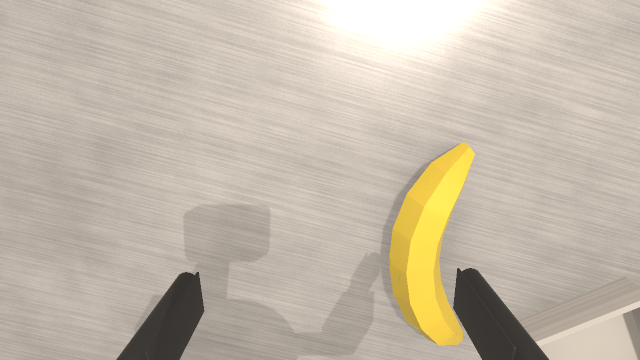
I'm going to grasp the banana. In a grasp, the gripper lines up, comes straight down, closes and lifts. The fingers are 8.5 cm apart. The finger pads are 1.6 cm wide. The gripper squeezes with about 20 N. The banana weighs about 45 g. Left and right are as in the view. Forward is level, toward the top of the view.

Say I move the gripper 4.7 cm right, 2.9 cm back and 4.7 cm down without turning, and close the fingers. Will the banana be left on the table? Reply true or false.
true

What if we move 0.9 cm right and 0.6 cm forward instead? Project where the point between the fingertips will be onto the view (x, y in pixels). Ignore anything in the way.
(353, 274)

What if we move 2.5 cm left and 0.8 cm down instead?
(257, 276)

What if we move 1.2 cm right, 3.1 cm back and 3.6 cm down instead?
(352, 301)

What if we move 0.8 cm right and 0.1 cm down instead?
(352, 288)

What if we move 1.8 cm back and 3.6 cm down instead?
(326, 275)

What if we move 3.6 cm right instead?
(435, 290)
